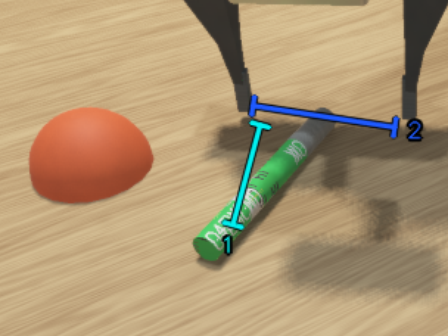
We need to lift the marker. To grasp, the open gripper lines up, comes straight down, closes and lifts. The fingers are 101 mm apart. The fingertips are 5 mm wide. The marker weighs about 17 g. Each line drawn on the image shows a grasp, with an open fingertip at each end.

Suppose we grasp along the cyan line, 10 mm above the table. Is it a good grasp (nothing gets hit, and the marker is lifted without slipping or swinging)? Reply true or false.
false
